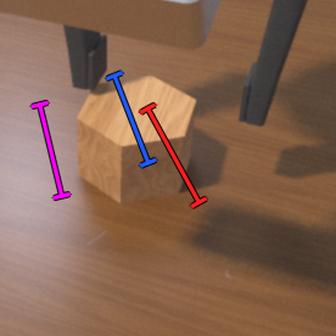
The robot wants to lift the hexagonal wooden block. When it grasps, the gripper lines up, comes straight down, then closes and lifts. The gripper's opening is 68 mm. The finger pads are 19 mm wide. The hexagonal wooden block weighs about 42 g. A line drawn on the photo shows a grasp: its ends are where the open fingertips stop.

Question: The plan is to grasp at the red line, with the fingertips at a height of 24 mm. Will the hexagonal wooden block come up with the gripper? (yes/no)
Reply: no
